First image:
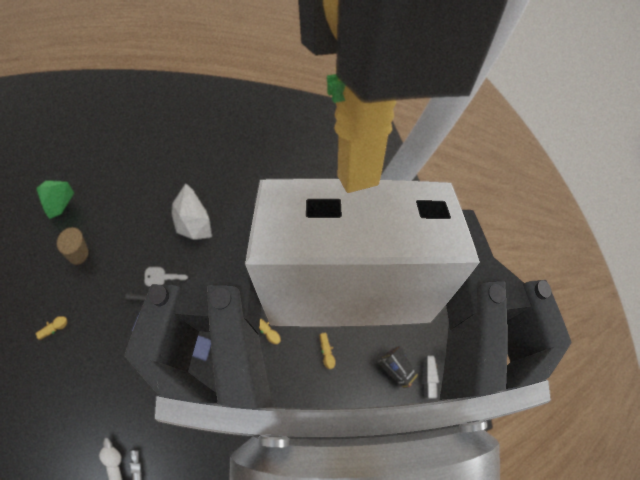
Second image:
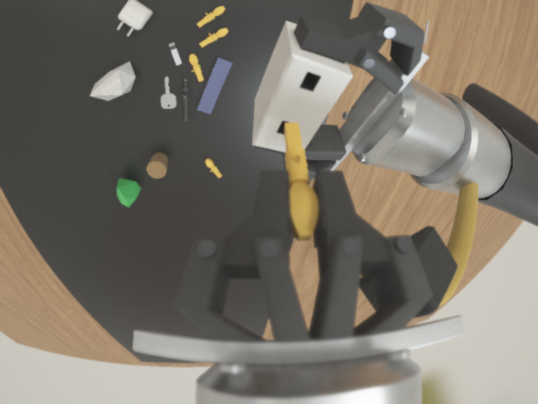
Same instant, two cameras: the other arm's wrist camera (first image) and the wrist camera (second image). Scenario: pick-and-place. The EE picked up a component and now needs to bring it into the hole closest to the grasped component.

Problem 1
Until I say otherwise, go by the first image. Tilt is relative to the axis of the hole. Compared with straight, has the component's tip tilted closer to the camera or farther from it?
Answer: Farther from the camera.
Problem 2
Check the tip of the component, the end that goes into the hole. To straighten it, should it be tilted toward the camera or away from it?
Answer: Toward the camera
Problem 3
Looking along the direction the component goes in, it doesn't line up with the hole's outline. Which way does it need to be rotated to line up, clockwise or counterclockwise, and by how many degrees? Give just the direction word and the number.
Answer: clockwise 19
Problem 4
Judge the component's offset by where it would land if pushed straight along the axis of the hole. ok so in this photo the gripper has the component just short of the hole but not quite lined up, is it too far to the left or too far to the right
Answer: too far to the right
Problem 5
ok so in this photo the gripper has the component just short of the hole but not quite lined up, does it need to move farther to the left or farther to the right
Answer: farther to the left
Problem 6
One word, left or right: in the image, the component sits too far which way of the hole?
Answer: right
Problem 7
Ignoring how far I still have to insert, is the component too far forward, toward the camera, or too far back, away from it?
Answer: It's too far back.
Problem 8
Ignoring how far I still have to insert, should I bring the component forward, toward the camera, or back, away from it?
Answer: I should bring it forward.
